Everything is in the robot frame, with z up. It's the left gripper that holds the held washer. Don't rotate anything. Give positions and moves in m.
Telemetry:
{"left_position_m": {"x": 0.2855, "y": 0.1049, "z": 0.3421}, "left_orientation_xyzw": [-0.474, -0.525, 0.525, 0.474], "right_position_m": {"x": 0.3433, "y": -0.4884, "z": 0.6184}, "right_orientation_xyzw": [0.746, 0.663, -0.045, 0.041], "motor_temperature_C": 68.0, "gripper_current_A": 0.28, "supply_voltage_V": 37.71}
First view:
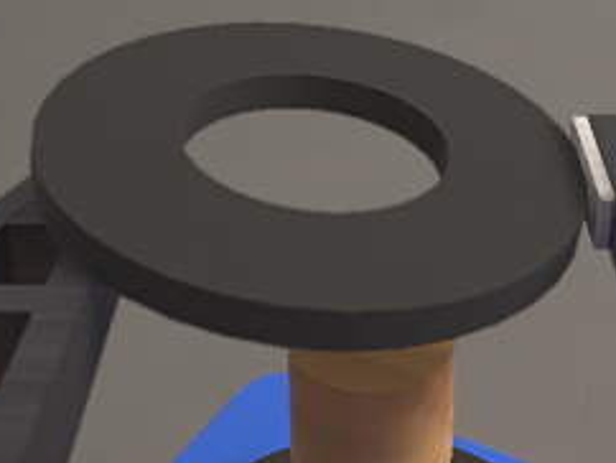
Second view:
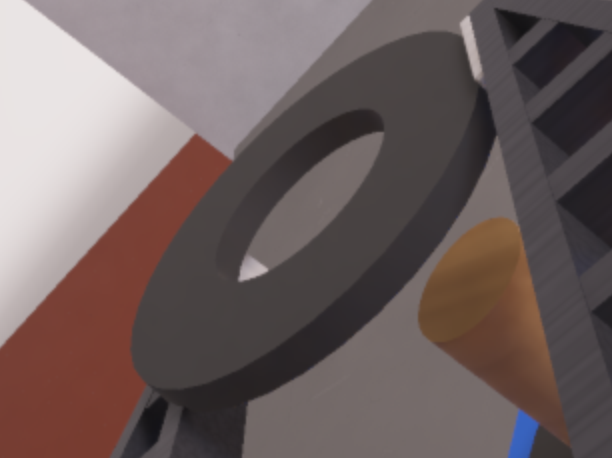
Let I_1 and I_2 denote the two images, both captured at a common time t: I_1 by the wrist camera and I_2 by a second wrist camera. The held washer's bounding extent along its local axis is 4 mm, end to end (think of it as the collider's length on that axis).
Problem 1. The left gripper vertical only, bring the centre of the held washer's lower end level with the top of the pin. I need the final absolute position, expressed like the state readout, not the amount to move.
{"x": 0.2855, "y": 0.1049, "z": 0.3238}
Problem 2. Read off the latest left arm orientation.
[-0.474, -0.525, 0.525, 0.474]
